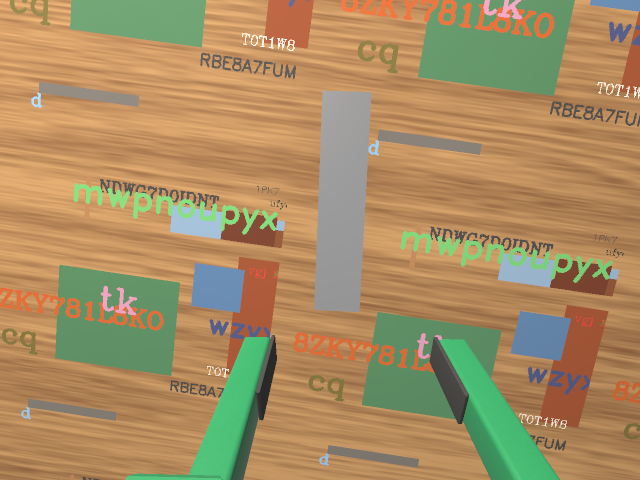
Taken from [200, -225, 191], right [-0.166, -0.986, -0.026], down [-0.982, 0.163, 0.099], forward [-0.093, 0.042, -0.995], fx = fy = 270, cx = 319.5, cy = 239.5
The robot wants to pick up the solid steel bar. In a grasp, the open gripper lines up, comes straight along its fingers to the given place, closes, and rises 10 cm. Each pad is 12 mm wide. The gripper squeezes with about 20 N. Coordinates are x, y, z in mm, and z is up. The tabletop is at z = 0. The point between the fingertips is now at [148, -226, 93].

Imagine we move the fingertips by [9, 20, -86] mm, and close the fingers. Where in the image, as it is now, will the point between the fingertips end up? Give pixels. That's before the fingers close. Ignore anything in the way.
[310, 279]

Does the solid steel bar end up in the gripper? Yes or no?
No

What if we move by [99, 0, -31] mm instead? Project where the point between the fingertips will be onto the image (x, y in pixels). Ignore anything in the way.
[313, 112]

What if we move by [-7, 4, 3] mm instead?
[346, 370]

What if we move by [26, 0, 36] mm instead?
[350, 319]
